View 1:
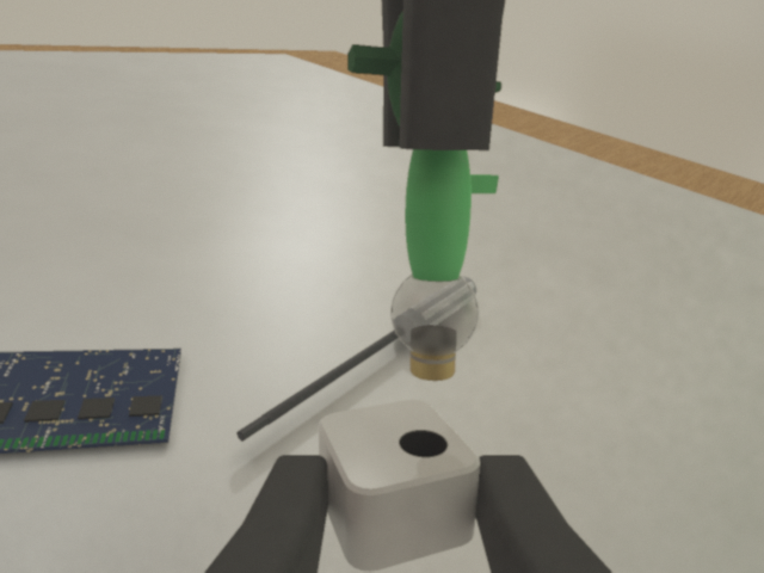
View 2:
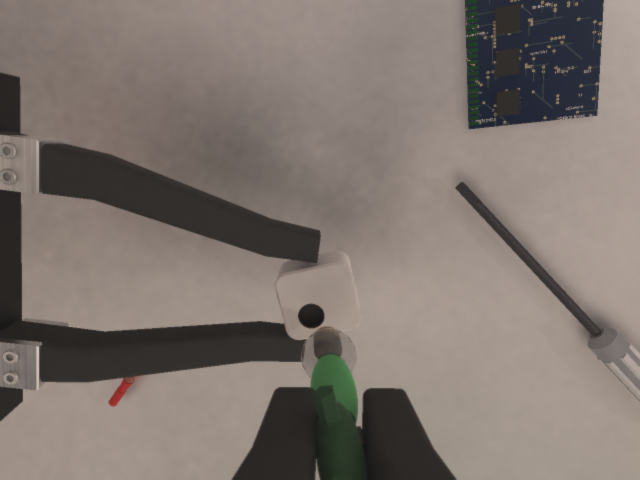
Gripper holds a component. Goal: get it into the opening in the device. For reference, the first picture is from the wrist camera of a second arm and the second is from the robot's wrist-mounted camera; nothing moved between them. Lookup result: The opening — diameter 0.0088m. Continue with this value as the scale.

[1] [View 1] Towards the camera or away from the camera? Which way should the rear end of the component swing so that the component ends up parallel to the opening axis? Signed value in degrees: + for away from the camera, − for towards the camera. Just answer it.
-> -3
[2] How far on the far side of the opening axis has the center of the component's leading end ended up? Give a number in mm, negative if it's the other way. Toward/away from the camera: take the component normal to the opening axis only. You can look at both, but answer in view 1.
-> 6
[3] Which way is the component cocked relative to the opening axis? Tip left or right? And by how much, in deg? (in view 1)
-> right, 1 degree
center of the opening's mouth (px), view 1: (423, 443)
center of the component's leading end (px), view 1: (432, 372)
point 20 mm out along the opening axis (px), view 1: (427, 344)
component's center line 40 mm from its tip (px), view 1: (439, 158)
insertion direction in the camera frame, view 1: [-0.02, 0.96, 0.28]
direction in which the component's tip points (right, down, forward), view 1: [-0.01, 0.97, 0.22]
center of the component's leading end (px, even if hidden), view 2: (326, 338)
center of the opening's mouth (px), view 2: (311, 316)
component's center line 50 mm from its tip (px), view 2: (339, 445)
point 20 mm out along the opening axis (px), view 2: (309, 342)
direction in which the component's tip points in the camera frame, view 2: [-0.04, -0.23, 0.97]
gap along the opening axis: 12 mm
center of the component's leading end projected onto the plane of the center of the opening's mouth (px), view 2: (326, 322)
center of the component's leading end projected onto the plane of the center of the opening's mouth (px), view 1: (429, 427)
